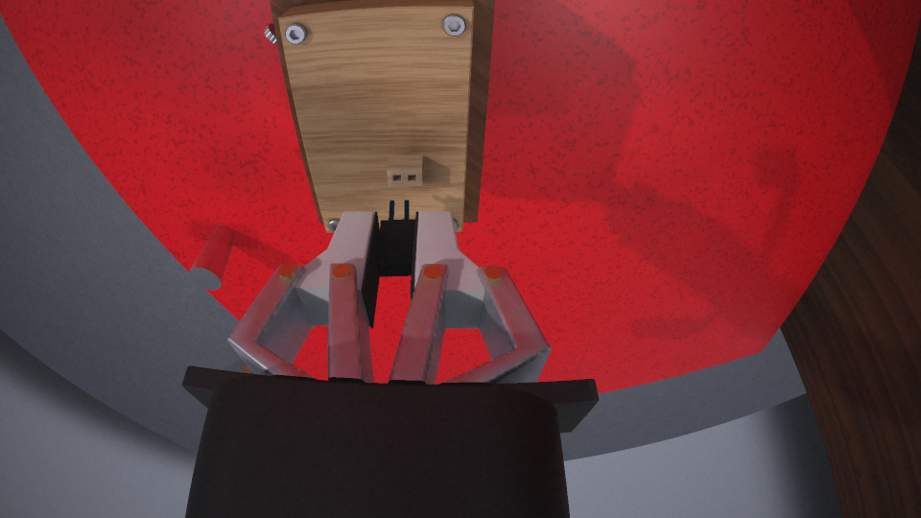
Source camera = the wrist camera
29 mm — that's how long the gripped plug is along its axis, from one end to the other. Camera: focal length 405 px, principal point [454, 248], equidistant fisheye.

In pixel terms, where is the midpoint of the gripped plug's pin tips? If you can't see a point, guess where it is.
[399, 201]
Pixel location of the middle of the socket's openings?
[404, 178]
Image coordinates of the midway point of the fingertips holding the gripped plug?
[398, 232]
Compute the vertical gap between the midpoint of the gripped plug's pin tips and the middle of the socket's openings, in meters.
0.0041 m
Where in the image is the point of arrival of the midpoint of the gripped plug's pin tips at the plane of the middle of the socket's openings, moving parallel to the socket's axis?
[400, 194]
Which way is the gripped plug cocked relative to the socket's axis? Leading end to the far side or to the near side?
near side
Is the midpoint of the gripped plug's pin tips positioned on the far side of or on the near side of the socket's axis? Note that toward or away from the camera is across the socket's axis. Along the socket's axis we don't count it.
far side
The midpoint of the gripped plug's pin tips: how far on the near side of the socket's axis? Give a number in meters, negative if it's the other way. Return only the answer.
-0.0071
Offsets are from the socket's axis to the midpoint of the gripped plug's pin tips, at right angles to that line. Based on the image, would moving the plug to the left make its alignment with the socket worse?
Yes
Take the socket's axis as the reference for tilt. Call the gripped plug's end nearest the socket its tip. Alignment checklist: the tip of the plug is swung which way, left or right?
left
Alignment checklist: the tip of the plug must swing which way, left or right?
right
